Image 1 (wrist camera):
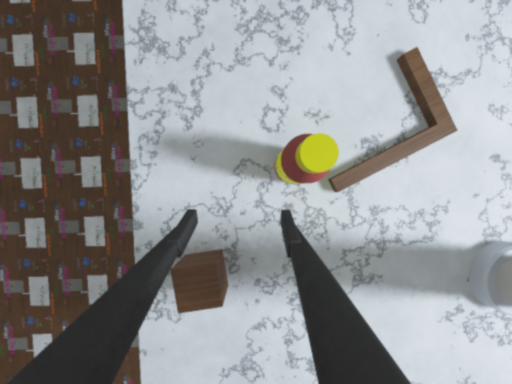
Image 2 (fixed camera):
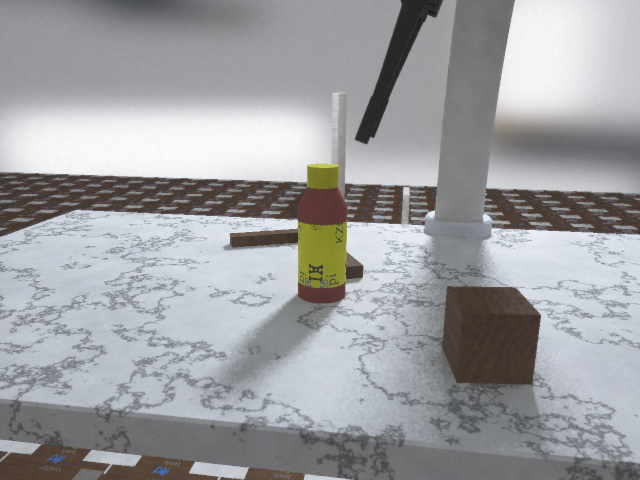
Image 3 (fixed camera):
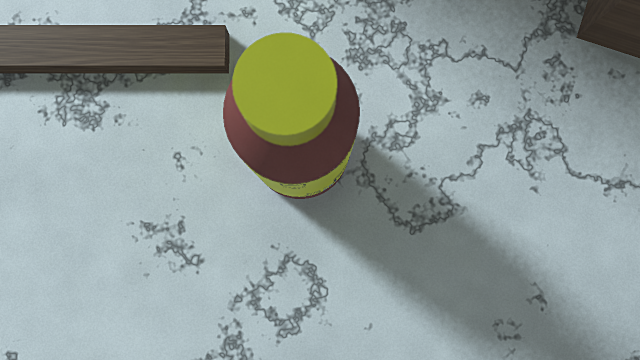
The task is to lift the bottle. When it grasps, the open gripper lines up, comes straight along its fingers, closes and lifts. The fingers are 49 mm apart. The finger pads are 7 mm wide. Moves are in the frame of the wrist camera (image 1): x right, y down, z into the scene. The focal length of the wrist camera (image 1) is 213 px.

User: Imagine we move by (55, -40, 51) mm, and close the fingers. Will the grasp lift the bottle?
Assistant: Yes.
